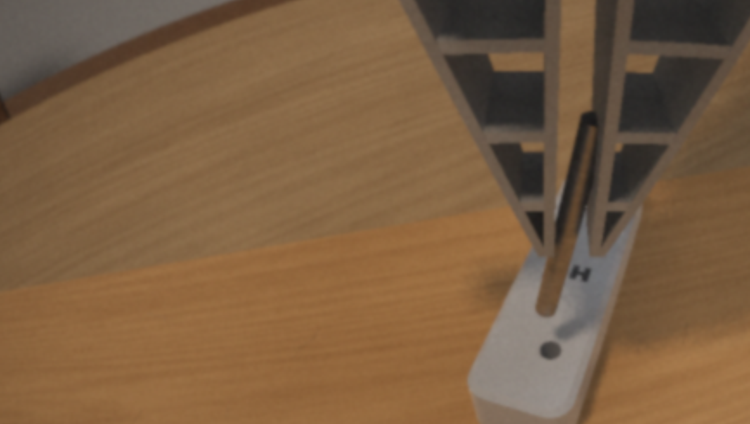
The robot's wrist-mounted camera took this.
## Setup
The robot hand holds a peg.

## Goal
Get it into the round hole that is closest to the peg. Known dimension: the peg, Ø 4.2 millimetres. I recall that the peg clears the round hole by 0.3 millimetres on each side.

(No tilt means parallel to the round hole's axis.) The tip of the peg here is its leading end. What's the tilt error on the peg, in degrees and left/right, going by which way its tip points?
10° left
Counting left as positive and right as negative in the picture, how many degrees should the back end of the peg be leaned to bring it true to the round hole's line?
10°
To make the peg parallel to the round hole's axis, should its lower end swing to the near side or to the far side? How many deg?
0°
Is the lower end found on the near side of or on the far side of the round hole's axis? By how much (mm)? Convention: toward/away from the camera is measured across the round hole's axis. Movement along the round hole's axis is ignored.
0 mm
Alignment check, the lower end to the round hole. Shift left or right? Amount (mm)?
1 mm right
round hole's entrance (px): (550, 350)
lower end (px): (545, 308)
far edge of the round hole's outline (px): (550, 341)
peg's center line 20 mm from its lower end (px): (564, 236)
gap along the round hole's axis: 14 mm
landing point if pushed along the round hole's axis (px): (546, 348)
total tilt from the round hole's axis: 10°
